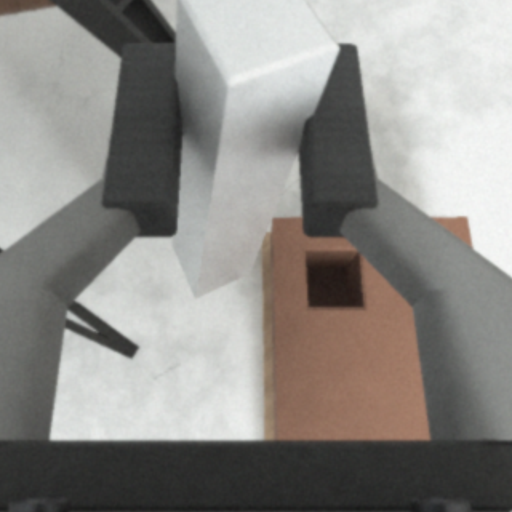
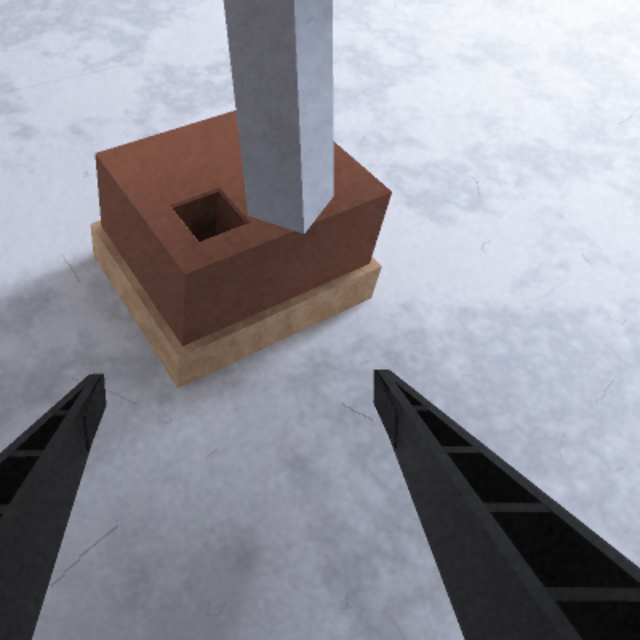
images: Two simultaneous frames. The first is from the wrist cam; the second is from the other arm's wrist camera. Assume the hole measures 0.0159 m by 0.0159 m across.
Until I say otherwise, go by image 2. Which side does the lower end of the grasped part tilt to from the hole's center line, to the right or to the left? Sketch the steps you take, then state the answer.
Lower end at (291, 207)
30 mm back along its center line: (284, 93)
If it were straight, that would be at (311, 96)
The difference has a component of 26.7 px to the left
At about 5.02 px/mm, that's 26.7 / 5.02 = 5.3 mm
Its back end leans asin(5.3 / 30) = 10° that way, so its lower end points to the right
Answer: right
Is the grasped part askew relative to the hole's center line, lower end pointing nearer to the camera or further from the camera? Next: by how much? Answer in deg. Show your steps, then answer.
If it were straight, the grasped part would be seen about 49° from end-on
It's seen about 50° from end-on
Its back end leans 50 - 49 = 1° further from the camera, so its lower end points nearer to the camera
Answer: nearer, 1°
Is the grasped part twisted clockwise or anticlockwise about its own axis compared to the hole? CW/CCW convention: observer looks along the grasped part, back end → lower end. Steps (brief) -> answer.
Across its lower end, its midline runs from (266, 200) to (317, 215)
Matched to the hole, that would run from (274, 193) to (308, 222)
So it's rolled about 26° anticlockwise
Answer: anticlockwise
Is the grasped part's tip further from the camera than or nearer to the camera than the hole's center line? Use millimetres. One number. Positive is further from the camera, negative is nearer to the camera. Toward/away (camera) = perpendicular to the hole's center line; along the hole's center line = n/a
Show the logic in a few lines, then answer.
Lower end at (291, 207), hole at (209, 213)
Gap along the axis ≈ 29.5 mm
Pushed straight in, it lands at (276, 291)
Its miss has a component of 69.3 px nearer to the camera
Scale that way ≈ 2.58 px/mm
Offset = 69.3 / 2.58 = 26.9 mm
Answer: -26.9
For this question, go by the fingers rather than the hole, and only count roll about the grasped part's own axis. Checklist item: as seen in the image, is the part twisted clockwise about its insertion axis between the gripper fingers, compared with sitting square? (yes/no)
No
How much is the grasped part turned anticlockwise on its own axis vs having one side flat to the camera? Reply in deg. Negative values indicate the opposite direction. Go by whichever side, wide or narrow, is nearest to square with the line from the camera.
-31
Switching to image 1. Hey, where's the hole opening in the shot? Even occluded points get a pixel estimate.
(334, 278)
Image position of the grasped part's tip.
(210, 259)
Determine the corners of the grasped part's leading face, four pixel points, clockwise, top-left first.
(174, 246), (223, 225), (246, 273), (196, 296)
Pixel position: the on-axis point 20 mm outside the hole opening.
(343, 265)
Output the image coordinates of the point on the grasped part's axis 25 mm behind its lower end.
(217, 222)
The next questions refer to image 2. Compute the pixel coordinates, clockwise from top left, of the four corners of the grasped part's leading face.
(280, 184), (330, 198), (303, 233), (251, 216)
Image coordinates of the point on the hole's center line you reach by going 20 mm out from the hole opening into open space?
(213, 159)
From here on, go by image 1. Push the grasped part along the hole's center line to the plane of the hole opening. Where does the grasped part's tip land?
(217, 278)
